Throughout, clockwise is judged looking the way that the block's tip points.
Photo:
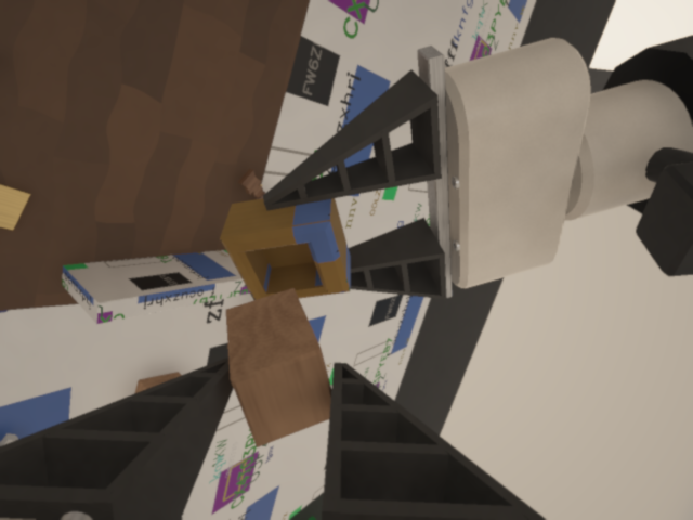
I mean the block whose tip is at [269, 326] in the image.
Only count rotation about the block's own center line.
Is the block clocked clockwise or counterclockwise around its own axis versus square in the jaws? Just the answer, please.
Counterclockwise
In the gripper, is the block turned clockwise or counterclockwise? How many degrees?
Counterclockwise, 14°
